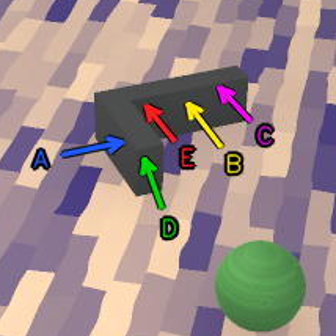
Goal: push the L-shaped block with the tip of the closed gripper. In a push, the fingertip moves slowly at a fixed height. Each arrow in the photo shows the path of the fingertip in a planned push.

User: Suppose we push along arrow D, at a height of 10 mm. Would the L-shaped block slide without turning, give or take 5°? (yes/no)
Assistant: no
